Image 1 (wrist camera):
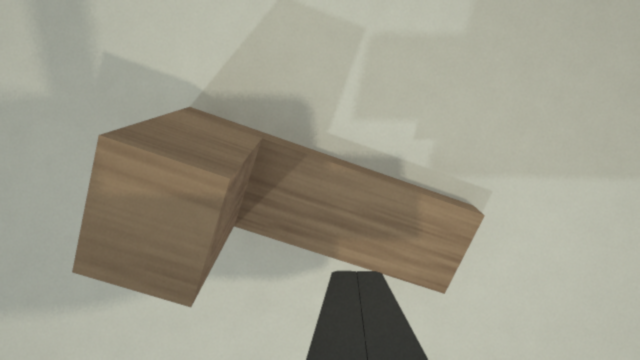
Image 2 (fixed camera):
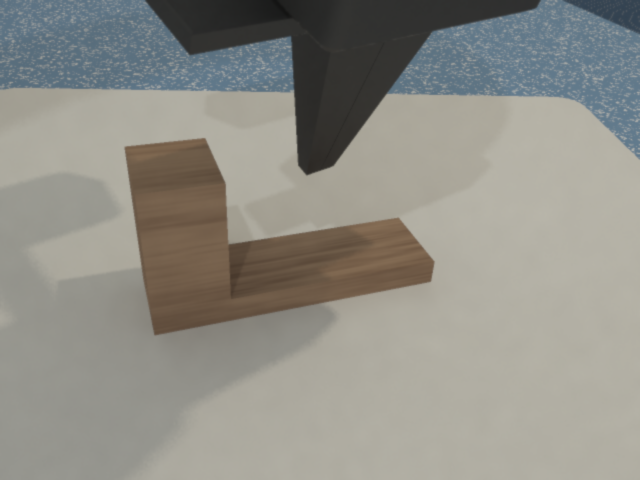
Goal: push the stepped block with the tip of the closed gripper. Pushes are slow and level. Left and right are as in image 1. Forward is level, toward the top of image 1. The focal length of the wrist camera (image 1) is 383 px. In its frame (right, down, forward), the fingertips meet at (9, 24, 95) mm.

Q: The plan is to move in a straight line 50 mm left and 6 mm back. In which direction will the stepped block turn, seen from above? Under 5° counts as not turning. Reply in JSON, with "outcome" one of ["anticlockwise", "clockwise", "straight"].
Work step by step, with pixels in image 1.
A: The push goes from (355, 276) to (157, 296).
In image 1, it goes mostly left.
The center of mass is at (256, 198). Projected to the push's height, it's at (237, 237).
The push's line passes below the center of mass.
Pushing left, below the center of mass, turns it clockwise.
Answer: {"outcome": "clockwise"}

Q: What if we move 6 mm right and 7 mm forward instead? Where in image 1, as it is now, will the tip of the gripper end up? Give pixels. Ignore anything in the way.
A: (379, 251)

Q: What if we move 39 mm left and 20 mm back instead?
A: (204, 343)
